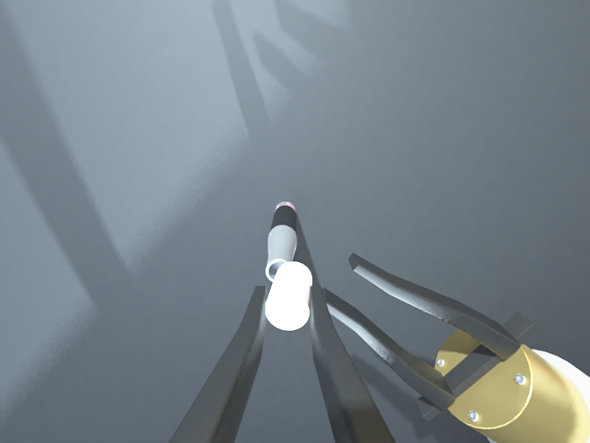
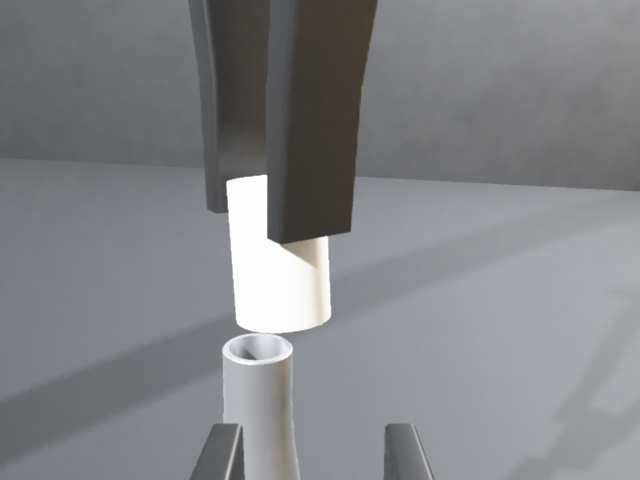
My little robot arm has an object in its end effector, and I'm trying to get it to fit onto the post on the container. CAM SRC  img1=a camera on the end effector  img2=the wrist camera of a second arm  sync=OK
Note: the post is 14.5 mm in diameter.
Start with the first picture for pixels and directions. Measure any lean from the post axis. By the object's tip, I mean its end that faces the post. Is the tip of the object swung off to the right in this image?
Yes.
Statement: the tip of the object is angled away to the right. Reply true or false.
true
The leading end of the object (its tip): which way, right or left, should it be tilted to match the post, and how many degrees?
Left, 7°
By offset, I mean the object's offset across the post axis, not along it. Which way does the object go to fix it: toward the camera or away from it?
Away from the camera, 2 mm.
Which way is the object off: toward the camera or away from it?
Toward the camera, 2 mm.
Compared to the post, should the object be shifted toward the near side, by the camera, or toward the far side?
Toward the far side, 2 mm.
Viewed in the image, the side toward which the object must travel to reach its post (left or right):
Left
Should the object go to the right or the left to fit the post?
It should go to the left.
